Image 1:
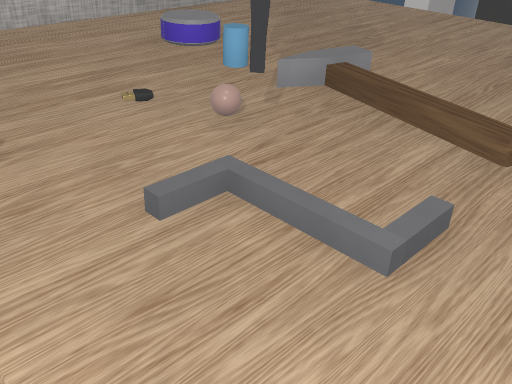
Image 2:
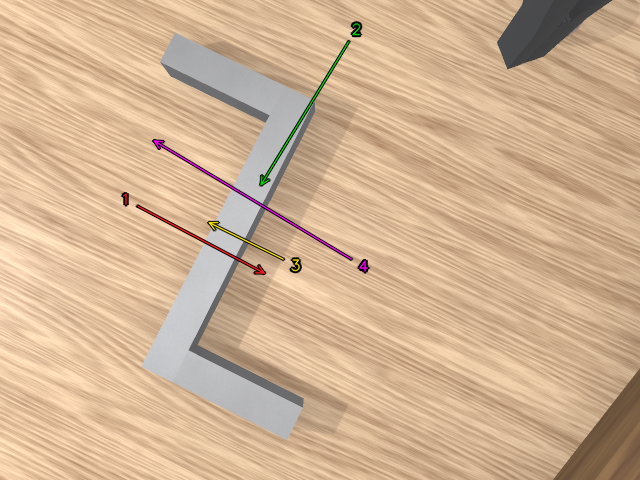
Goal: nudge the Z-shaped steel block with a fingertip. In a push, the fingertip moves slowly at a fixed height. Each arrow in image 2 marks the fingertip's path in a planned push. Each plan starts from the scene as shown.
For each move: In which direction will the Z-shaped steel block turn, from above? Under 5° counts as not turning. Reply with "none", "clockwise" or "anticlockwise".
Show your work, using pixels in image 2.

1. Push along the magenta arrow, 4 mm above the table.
Center of mass: (232, 232)
Path: (351, 259) to (154, 140)
Looking along the push, its line passes 19 mm right of the center of mass.
Pushing on the right turns it counterclockwise.
Answer: anticlockwise

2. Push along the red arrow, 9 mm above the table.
Center of mass: (232, 232)
Path: (137, 206) to (264, 273)
Looking along the push, its line passes 10 mm right of the center of mass.
Pushing on the right turns it counterclockwise.
Answer: anticlockwise
